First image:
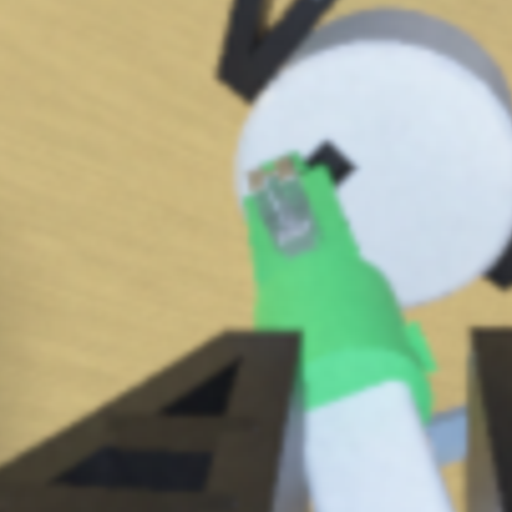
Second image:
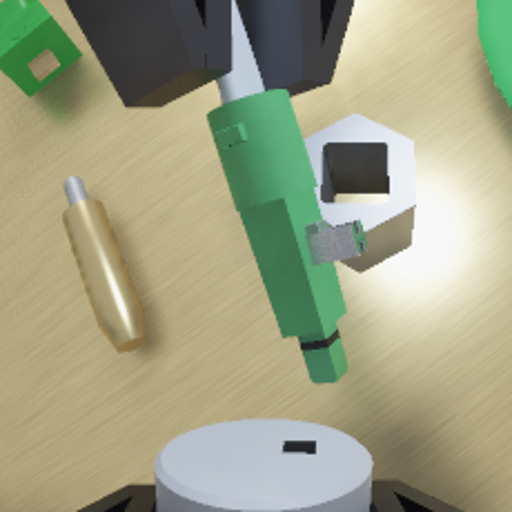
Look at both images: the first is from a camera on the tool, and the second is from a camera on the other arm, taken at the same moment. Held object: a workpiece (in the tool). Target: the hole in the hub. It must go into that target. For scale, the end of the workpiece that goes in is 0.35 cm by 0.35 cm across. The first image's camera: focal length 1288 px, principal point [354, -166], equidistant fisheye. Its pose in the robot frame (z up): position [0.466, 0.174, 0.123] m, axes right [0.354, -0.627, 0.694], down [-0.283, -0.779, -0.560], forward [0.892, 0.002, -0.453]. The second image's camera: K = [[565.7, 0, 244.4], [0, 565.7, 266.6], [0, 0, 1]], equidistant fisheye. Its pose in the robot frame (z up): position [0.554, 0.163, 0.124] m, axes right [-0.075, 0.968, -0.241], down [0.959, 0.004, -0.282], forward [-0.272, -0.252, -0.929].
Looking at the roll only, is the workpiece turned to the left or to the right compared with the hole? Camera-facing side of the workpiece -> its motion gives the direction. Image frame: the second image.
Left
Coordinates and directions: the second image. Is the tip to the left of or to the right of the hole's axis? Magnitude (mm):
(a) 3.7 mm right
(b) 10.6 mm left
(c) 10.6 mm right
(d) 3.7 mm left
a
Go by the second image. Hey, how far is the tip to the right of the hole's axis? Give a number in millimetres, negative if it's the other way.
3.7
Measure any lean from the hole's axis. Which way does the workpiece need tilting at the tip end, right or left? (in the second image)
Left
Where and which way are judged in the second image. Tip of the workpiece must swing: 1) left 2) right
1
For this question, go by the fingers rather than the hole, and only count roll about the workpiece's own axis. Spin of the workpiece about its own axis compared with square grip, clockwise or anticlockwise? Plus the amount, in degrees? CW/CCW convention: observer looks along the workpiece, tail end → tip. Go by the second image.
Unclear from this view: probably between 13° anticlockwise and 45° anticlockwise. I'd look again from closer, or from another side.
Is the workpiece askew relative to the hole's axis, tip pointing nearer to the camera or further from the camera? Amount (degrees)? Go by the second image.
Further, 4°
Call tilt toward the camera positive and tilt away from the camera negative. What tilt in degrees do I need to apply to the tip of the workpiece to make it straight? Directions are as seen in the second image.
+4°
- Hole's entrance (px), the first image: [327, 167]
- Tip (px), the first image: [285, 170]
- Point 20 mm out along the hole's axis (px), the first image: [299, 251]
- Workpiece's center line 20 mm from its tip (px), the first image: [320, 297]
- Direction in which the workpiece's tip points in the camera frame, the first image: [-0.17, -0.20, 0.96]
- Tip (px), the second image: [331, 378]
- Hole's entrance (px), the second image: [299, 447]
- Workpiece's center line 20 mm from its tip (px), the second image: [282, 215]
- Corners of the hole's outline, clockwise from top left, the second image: [285, 441], [314, 441], [314, 453], [283, 452]
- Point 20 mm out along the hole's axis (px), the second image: [299, 285]
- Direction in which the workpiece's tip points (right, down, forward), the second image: [0.30, 0.95, 0.11]
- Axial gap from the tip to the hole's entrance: 9.0 mm
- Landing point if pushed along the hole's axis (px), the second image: [329, 448]
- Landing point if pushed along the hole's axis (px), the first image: [299, 138]
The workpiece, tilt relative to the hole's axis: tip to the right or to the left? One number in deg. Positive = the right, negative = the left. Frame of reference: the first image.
-16
